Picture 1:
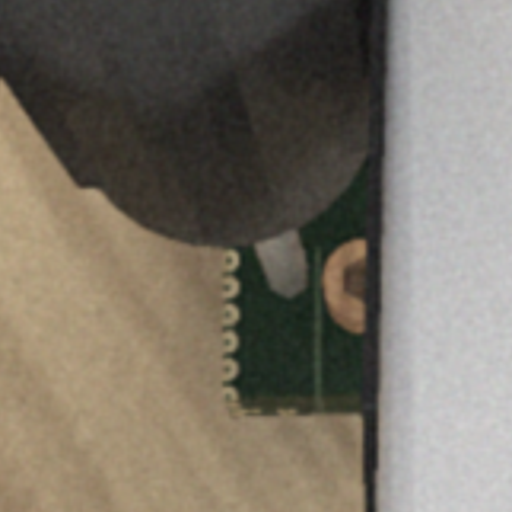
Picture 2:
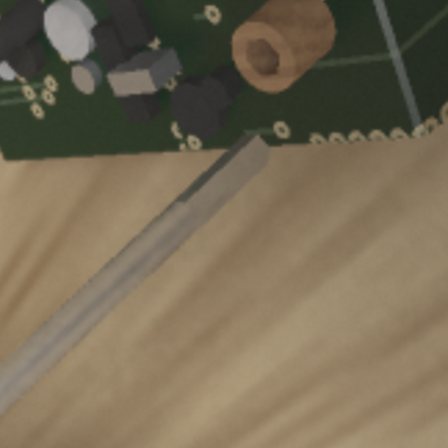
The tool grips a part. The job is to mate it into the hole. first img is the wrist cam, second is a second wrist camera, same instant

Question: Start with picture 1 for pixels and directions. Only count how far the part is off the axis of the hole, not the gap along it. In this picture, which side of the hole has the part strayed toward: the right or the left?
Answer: It has strayed toward the left.
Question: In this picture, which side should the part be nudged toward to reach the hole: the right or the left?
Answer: It should be nudged toward the right.
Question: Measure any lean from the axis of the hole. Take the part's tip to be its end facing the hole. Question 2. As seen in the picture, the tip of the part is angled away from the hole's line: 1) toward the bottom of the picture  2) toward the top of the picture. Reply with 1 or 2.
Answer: 2
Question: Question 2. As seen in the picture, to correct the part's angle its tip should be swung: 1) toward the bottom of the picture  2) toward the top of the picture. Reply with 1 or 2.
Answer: 1
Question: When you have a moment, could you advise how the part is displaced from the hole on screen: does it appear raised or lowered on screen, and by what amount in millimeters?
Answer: Lowered, 0.9 mm
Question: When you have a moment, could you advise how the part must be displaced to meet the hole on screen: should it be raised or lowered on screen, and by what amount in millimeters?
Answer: Raised, 0.9 mm
